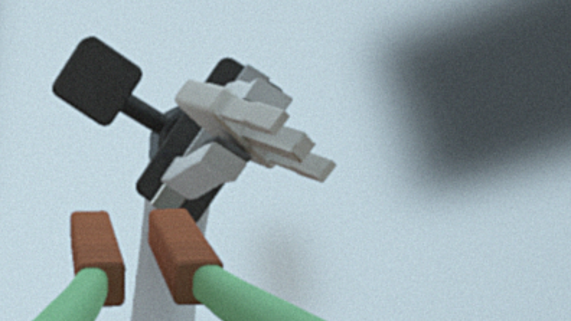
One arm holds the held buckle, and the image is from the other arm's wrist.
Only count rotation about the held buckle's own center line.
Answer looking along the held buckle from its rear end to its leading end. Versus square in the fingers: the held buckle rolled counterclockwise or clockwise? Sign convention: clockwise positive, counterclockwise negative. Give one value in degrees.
-4.9
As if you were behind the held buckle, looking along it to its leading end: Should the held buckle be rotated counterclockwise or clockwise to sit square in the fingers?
Clockwise
